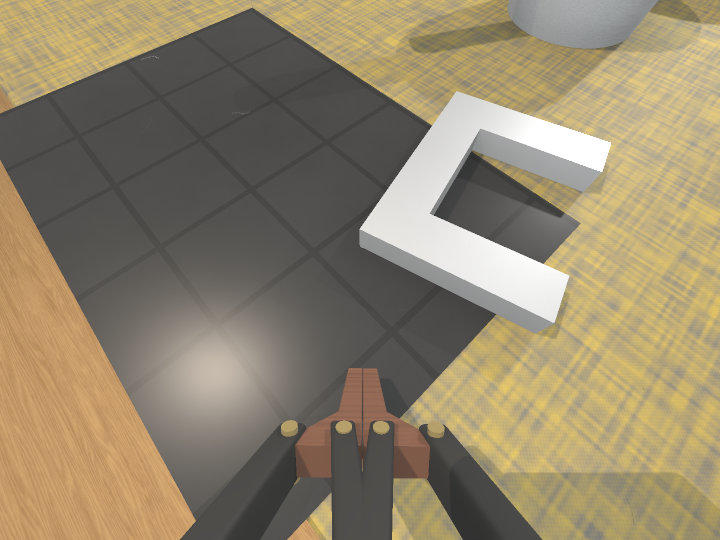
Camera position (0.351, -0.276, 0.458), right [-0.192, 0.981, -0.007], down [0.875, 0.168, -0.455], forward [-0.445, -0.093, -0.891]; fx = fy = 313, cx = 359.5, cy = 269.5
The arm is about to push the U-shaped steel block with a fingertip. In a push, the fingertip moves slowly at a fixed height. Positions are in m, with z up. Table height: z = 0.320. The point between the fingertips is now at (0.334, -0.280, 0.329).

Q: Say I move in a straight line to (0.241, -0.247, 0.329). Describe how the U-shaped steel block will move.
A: It slides along with almost no turn.

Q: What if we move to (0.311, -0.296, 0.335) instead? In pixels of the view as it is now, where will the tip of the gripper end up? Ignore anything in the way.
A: (333, 312)
